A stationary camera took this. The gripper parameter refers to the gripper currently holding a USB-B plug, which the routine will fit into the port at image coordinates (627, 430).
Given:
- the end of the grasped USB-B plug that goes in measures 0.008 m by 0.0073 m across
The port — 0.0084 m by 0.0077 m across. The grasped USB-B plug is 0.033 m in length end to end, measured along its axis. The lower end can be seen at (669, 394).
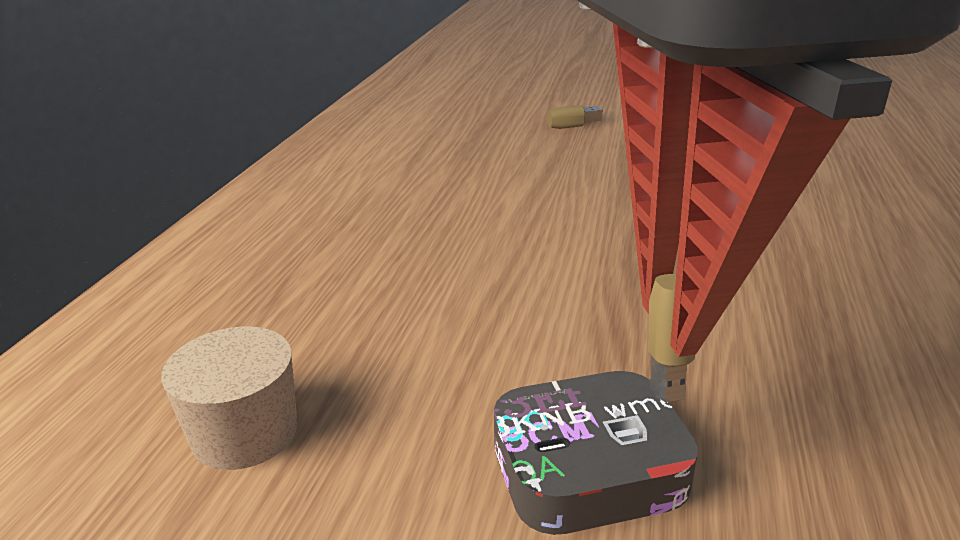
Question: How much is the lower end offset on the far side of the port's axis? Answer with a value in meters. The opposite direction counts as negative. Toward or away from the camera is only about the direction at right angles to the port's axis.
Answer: 0.005
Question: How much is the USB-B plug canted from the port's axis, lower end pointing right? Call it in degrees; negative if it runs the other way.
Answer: 5
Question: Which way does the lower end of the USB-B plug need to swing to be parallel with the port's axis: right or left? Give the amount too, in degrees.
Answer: left, 5°
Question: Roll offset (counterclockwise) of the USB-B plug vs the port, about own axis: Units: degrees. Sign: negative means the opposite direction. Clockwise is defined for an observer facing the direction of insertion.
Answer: -2
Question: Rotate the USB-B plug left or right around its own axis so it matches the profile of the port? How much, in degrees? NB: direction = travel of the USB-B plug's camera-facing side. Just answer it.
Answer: right, 2°
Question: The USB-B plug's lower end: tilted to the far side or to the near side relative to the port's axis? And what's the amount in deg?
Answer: near side, 7°
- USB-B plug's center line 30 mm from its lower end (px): (673, 292)
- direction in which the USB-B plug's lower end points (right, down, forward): [0.07, 0.92, 0.39]
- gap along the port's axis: 0.011 m
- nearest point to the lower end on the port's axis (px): (630, 400)
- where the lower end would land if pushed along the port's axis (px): (665, 424)
